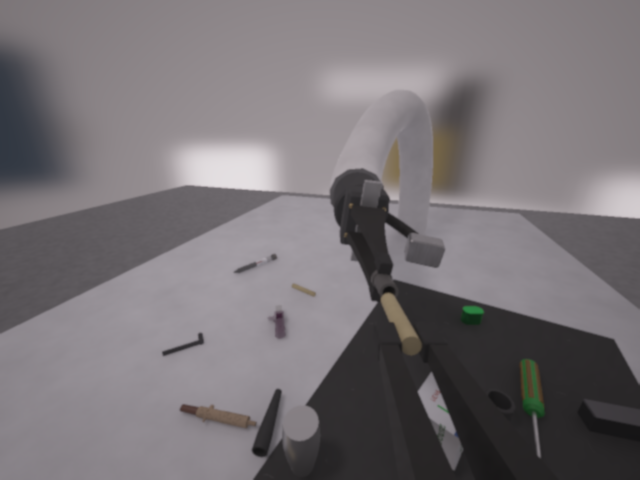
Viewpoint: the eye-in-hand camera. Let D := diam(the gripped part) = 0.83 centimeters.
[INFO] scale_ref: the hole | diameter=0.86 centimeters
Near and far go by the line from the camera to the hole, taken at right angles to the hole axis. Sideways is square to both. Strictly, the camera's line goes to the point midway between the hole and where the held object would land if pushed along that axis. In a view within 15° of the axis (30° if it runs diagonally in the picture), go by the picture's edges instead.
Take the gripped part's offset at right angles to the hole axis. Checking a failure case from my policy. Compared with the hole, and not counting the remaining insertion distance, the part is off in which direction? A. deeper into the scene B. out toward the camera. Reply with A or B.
B
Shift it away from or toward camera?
Away
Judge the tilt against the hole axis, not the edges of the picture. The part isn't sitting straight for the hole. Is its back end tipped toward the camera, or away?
Toward
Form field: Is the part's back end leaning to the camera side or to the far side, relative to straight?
The back end leans 3.8° to the camera side.
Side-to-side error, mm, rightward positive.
-2.8 mm
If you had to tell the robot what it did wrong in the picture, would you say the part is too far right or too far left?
I'd say it's too far left.
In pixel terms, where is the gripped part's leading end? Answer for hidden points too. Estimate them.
(388, 300)
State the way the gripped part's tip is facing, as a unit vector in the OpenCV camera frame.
[0.03, -0.16, 0.99]
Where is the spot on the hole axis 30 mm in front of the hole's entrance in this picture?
(402, 315)
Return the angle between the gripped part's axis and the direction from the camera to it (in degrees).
24.9°
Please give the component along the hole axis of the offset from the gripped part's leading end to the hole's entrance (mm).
17.7 mm
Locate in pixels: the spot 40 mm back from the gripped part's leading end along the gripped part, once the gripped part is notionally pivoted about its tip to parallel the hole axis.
(410, 341)
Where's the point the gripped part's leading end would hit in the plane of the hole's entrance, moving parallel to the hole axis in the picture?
(381, 287)
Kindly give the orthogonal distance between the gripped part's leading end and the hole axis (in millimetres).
5.8 mm
